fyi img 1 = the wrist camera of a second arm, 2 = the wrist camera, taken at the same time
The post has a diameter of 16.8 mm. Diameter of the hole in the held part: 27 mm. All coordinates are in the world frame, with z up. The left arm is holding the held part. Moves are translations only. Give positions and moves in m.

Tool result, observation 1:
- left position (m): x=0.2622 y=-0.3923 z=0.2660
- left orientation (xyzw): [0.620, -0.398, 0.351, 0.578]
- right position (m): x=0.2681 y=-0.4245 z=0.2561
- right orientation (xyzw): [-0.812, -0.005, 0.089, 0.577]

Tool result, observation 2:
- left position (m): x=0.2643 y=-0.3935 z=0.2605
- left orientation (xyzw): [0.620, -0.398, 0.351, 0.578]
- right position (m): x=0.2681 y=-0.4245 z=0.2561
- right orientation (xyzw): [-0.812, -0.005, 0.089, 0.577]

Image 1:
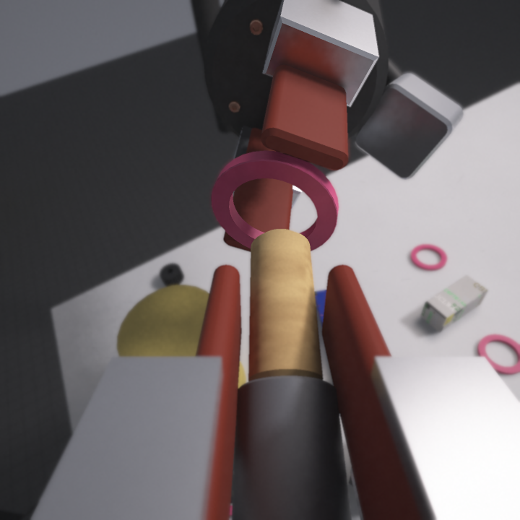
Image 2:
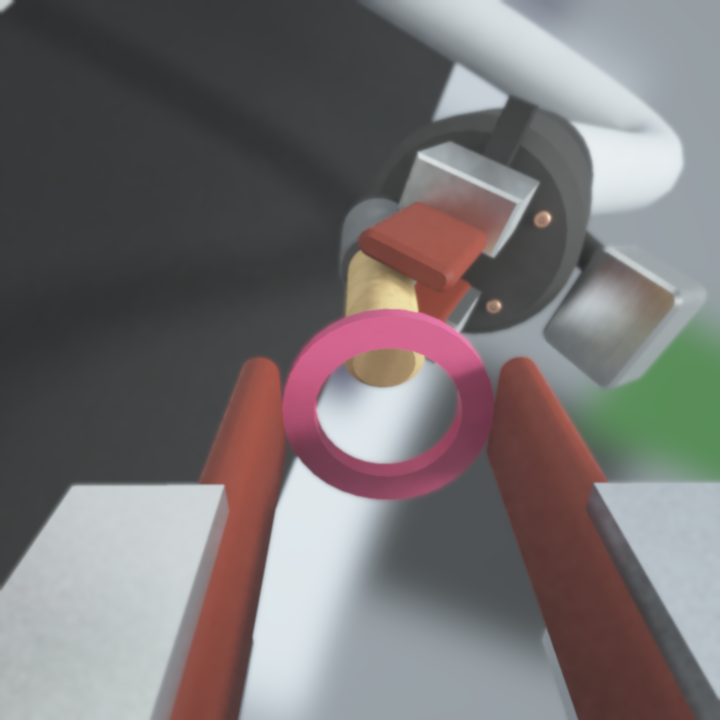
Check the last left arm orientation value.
[0.620, -0.398, 0.351, 0.578]
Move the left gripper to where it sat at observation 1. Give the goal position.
x=0.2622 y=-0.3923 z=0.2660
